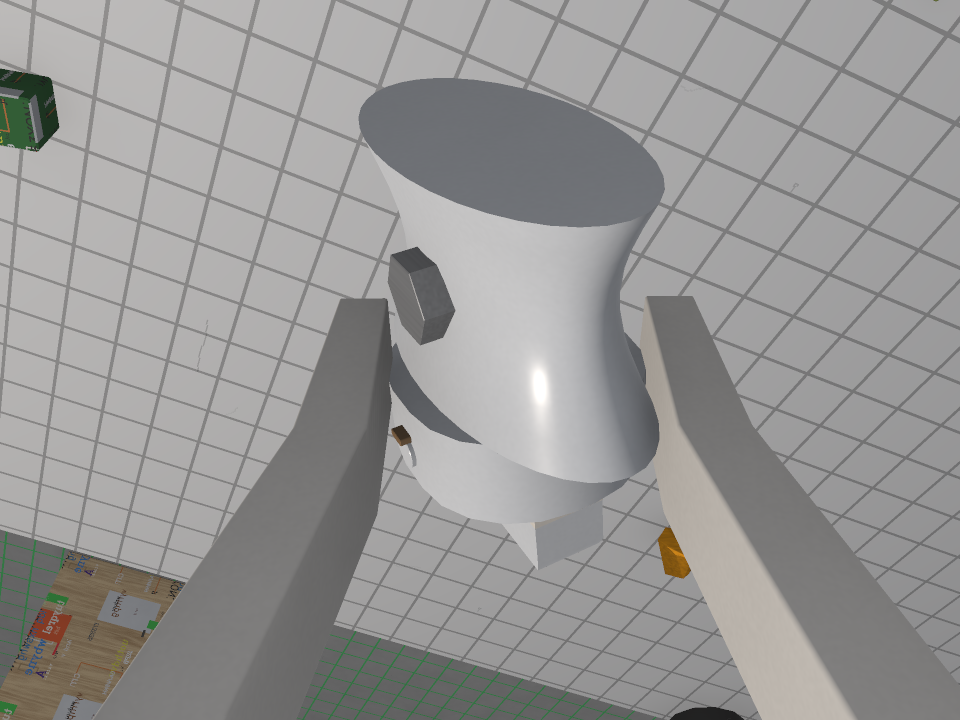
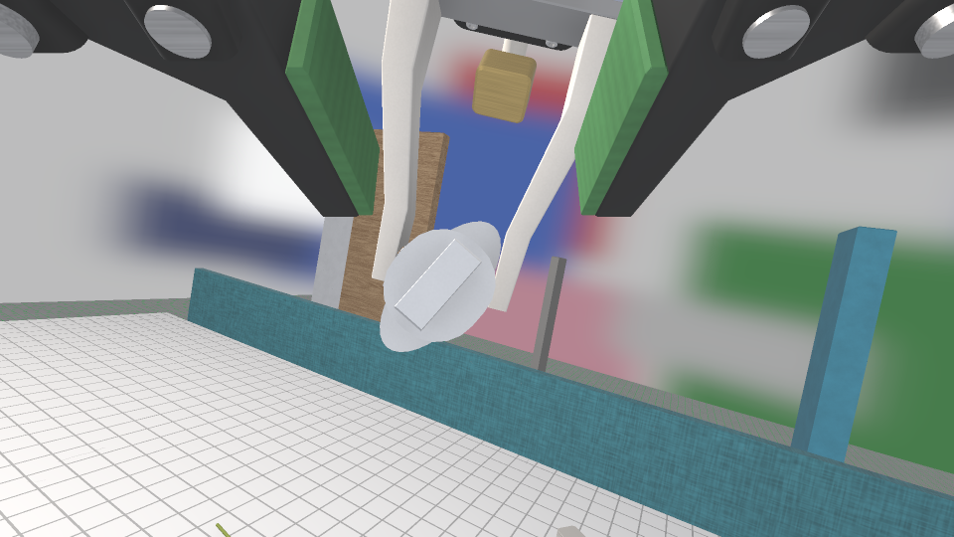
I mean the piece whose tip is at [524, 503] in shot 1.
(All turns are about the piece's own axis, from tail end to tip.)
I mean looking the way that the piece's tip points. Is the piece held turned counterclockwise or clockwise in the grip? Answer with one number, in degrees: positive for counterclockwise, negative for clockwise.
27

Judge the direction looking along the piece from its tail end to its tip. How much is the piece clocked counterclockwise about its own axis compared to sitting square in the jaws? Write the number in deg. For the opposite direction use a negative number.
27
